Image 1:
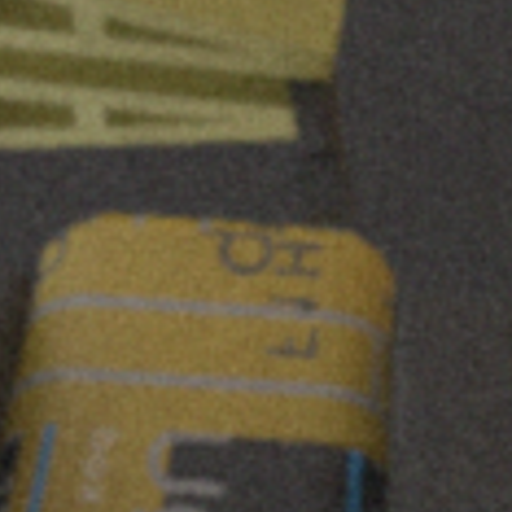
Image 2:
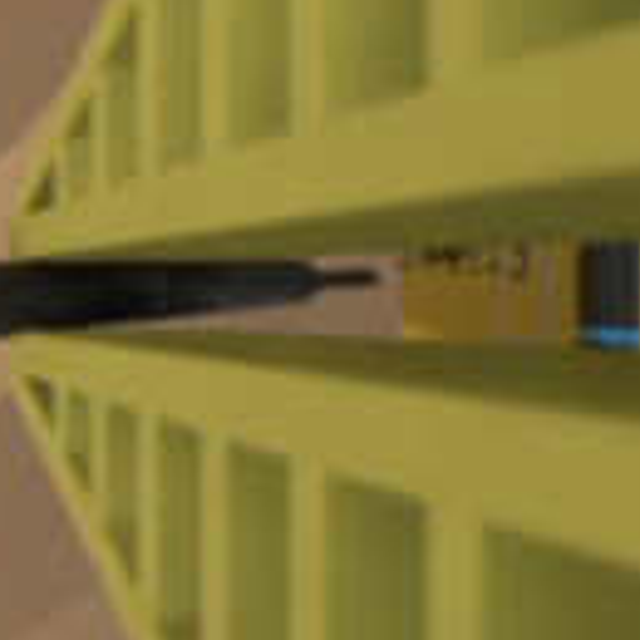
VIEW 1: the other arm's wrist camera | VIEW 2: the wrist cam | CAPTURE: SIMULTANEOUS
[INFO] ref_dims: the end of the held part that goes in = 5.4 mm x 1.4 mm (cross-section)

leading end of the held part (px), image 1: [329, 218]
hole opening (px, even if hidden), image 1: [299, 264]
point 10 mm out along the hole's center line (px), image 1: [307, 164]
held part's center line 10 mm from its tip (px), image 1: [318, 128]
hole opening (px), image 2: [441, 249]
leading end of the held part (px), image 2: [361, 277]
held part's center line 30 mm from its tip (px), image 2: [51, 296]
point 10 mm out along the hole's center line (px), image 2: [332, 249]
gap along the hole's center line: 6.0 mm
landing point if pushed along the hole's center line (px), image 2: [425, 277]
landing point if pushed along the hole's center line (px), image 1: [325, 280]
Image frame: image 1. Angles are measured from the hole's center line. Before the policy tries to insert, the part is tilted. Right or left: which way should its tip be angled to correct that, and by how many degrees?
Left, 10 degrees
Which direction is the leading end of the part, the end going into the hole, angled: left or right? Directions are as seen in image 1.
right
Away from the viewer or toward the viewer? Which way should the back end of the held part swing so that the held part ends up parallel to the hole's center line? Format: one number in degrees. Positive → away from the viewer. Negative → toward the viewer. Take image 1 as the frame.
-3
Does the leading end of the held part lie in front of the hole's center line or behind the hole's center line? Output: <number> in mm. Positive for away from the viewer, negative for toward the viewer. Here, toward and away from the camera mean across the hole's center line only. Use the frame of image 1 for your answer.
2.4
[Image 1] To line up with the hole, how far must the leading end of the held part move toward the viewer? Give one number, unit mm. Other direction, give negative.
2.4
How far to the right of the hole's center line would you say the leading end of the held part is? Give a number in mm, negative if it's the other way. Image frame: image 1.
2.5
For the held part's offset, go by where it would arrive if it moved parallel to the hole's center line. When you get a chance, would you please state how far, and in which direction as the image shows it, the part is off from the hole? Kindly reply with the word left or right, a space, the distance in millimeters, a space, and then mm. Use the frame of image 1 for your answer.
right 2.5 mm
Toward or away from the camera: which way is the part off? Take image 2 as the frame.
Away from the camera
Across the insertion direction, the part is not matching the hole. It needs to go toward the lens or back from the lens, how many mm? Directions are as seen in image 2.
Toward the lens, 2.6 mm.
